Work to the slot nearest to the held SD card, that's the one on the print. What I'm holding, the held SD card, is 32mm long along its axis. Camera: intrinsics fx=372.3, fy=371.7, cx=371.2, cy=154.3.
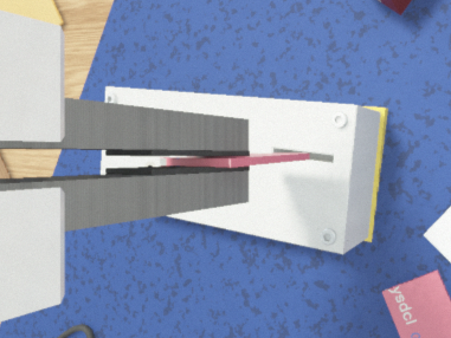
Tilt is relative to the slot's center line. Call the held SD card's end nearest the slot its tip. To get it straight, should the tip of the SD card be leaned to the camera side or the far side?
Lean it 6° to the far side.

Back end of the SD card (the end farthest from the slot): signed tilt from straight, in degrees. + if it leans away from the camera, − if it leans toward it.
6°

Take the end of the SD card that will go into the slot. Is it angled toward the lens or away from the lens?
Toward the lens

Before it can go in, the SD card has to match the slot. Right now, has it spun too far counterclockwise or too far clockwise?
counterclockwise
